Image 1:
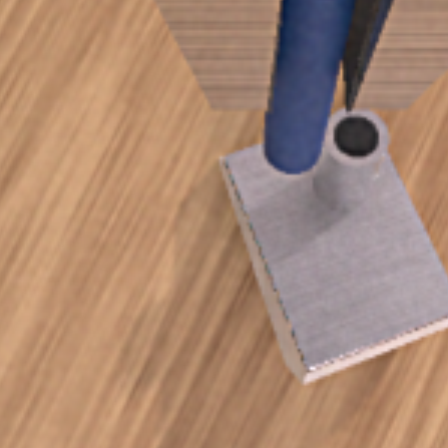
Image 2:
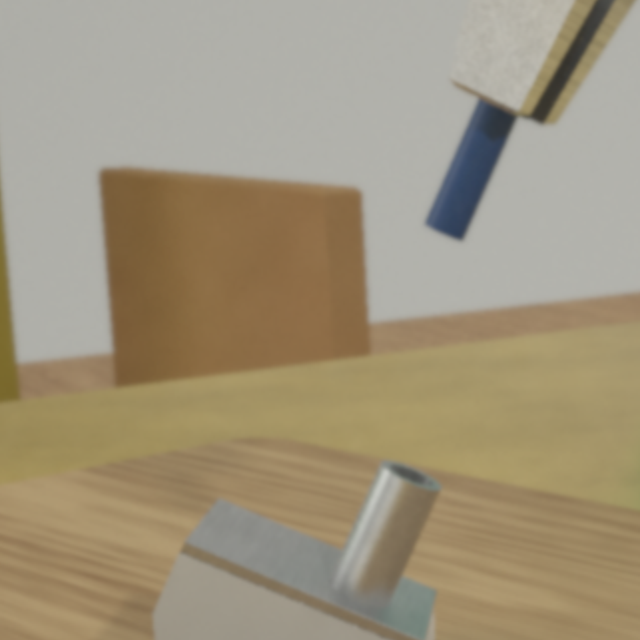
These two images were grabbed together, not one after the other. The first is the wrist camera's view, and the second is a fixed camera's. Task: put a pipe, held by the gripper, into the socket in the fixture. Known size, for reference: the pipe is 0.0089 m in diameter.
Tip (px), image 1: (292, 146)
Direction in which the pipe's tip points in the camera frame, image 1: [-0.01, 0.47, 0.88]
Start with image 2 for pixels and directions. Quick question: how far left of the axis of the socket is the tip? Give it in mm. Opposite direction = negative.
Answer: 13.9
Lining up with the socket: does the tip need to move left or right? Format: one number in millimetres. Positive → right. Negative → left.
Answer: 13.9
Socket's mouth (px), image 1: (356, 136)
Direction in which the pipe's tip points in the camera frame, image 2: [-0.42, 0.90, 0.15]
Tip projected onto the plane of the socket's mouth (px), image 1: (277, 237)
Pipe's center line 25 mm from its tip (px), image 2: (492, 121)
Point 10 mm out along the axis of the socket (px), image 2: (431, 430)
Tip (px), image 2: (443, 232)
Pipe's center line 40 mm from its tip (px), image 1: (313, 9)
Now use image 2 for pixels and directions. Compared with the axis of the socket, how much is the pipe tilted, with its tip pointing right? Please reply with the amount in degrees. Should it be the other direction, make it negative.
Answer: 0.0
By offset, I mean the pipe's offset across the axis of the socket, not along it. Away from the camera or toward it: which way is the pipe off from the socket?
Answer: away
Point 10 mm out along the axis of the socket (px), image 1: (362, 115)
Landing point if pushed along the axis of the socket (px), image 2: (359, 425)
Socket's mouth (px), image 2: (411, 475)
